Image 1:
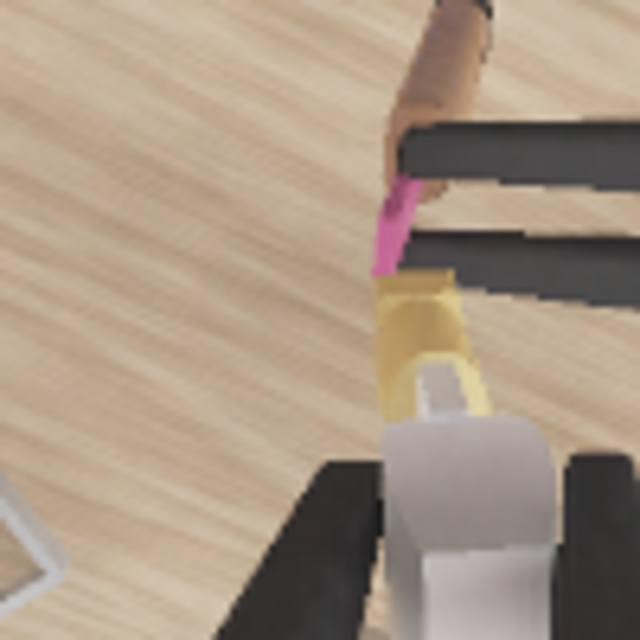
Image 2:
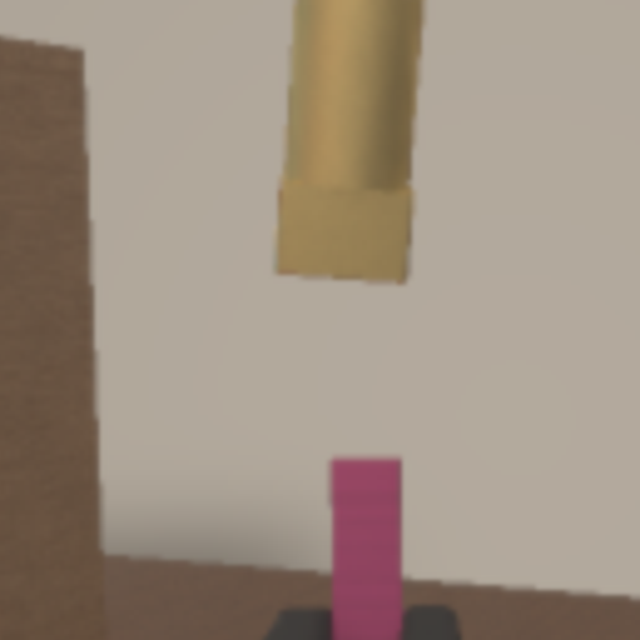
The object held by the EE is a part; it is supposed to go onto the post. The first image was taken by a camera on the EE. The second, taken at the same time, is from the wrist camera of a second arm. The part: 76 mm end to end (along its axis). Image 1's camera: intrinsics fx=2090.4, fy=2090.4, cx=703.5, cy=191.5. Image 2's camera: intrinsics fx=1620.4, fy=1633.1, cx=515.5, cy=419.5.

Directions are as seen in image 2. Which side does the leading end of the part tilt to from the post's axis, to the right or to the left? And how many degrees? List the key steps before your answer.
Leading end at (340, 273)
20 mm back along its center line: (354, 82)
If it were straight, that would be at (337, 82)
The difference has a component of 16.5 px to the right
At about 9.54 px/mm, that's 16.5 / 9.54 = 1.7 mm
Its back end leans asin(1.7 / 20) = 5° that way, so its leading end points to the left
=> 5° left
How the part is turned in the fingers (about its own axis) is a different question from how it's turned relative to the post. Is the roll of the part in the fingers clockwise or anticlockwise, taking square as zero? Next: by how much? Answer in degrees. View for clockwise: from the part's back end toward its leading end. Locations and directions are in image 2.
1° clockwise
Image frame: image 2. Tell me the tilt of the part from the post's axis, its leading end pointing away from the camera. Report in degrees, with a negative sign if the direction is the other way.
10
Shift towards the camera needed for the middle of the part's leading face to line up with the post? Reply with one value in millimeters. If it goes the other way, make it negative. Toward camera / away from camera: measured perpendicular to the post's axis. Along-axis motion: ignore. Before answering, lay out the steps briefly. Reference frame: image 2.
Image 2: leading end at (340, 273), post at (366, 459)
Image 1: leading end at (415, 333), post at (385, 250)
Let g be the gap along the axis, d the offset away from image 2's camera, and s the offset to the right in image 2
s ≈ -2.6 mm
In image 2 it looks 19.9 mm out along the axis: 0.99 g + 0.11 d = 19.9
In image 1 it looks 6.1 mm across the axis (right is positive): -0.95 d - 0.31 s = 6.1
Solving: g = 20.7 mm, d = -5.6 mm
=> -5.6
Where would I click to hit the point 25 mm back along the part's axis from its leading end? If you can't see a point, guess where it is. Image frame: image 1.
(433, 402)
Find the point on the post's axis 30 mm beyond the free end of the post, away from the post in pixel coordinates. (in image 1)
(353, 341)
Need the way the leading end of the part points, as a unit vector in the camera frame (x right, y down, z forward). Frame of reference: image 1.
[-0.20, -0.21, 0.96]
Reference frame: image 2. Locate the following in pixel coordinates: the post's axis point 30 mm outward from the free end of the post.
(362, 187)
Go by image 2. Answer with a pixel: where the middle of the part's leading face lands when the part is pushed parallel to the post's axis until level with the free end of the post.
(342, 465)
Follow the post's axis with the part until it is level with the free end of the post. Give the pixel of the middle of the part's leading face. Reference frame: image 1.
(432, 271)
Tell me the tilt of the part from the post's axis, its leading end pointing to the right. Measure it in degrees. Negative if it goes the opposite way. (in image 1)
-8
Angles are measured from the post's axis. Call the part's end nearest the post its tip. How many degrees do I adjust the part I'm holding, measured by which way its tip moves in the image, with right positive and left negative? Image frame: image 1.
8°
